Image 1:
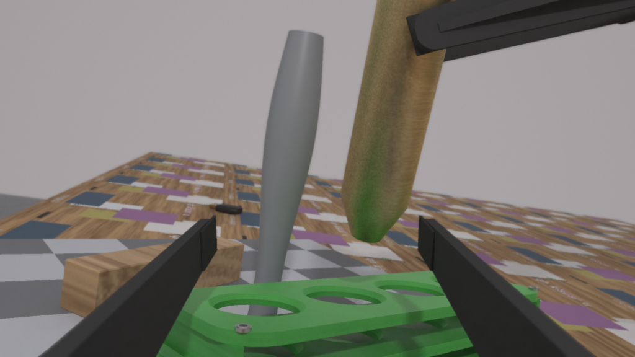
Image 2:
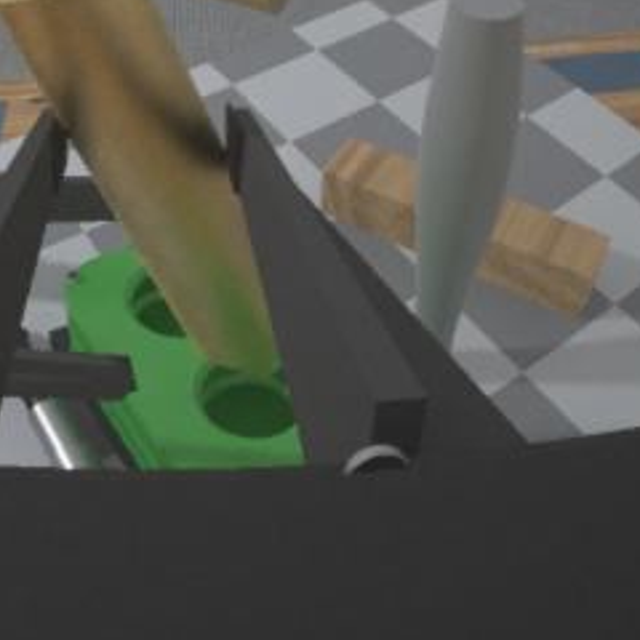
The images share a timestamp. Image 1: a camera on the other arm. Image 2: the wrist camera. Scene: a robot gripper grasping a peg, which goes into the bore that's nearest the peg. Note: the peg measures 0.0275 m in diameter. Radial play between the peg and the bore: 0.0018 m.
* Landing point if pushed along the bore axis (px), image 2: (254, 411)
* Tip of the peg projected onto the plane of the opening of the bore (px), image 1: (361, 295)

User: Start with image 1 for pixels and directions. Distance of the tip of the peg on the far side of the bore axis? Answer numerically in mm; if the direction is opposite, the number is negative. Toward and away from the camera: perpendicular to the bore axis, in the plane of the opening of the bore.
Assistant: 1.6
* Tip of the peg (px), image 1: (366, 234)

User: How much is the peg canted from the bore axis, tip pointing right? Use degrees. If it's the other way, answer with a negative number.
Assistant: -6.5
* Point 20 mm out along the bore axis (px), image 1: (347, 246)

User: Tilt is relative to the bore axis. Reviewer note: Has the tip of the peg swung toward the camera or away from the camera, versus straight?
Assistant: The tip has swung 21.8° away from the camera.
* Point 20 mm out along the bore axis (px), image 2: (260, 346)
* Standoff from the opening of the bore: 25.1 mm
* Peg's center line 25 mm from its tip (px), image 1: (378, 179)
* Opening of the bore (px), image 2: (254, 390)
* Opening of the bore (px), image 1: (343, 294)
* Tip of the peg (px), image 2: (262, 356)
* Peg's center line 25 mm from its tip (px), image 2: (231, 298)
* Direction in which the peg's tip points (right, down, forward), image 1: [-0.16, 0.92, 0.37]
